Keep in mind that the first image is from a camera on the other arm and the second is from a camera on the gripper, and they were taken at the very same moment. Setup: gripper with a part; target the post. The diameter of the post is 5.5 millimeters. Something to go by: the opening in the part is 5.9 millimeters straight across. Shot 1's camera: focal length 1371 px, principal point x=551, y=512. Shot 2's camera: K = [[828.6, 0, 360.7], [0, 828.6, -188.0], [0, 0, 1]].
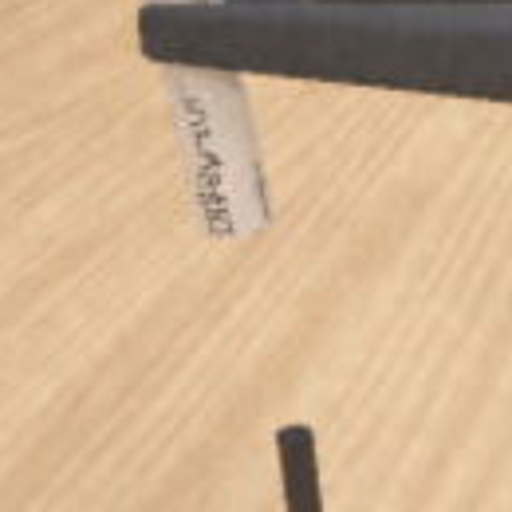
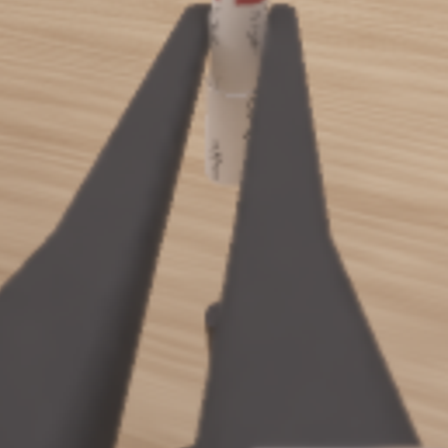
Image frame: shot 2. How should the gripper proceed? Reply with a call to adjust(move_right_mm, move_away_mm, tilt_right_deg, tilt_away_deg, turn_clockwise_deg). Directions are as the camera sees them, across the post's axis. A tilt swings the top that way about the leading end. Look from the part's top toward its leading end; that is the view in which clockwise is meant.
adjust(-5.0, -3.3, -6, -5, 0)
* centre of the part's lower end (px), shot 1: x=238, y=226
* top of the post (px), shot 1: x=294, y=433
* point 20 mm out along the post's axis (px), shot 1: x=278, y=308
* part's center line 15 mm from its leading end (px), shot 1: x=211, y=114
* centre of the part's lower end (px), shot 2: x=233, y=168
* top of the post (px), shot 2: x=218, y=313
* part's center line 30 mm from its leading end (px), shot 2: x=239, y=17
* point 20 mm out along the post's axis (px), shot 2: x=210, y=232
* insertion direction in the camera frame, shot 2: [0.01, 0.94, 0.34]
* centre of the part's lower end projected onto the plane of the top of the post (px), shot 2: x=243, y=293
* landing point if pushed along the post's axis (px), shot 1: x=266, y=421
